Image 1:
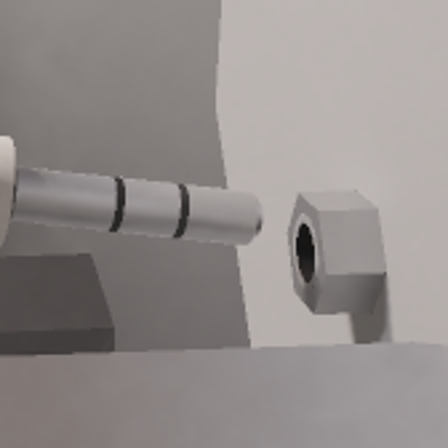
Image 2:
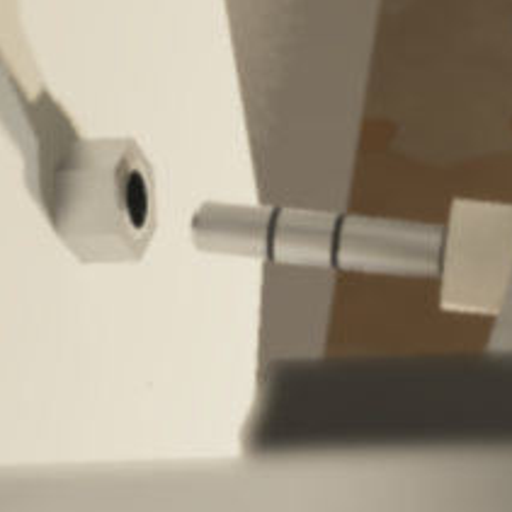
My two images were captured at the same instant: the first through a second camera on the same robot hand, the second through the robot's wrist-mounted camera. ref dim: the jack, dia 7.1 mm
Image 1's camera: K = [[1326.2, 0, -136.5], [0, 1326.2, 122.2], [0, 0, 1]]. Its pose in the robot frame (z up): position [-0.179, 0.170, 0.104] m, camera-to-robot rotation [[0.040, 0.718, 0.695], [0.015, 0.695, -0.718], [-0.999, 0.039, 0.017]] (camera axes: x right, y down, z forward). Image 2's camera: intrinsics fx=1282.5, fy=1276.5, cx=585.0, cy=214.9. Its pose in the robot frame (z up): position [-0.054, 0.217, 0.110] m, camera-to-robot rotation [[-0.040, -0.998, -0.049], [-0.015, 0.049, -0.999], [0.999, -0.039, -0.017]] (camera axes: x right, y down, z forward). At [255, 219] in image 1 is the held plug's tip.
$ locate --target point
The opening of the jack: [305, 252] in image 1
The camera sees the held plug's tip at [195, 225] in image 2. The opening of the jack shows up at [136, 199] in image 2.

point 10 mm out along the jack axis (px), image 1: [220, 255]
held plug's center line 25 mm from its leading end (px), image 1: [46, 197]
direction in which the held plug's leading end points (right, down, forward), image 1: [0.99, 0.11, 0.05]
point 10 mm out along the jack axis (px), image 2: [222, 196]
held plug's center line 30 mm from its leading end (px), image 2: [448, 253]
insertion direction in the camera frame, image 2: [-1.00, 0.04, 0.02]
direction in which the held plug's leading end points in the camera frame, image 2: [-0.99, -0.11, -0.04]
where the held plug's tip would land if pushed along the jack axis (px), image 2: [146, 227]
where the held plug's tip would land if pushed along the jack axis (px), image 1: [306, 217]

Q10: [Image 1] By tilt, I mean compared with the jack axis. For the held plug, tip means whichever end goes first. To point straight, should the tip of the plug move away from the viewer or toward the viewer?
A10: toward

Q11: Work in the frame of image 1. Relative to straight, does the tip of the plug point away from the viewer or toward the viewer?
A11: away

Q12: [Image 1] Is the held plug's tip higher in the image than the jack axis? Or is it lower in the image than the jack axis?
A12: higher

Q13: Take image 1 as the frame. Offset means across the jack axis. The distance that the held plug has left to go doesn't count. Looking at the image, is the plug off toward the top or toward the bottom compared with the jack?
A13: It's off toward the top of the image.

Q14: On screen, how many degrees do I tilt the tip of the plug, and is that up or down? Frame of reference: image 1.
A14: 8°, up

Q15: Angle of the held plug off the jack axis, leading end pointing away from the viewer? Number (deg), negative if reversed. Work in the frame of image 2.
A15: -3

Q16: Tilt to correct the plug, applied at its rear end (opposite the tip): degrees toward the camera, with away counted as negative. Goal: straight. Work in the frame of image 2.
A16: 3°
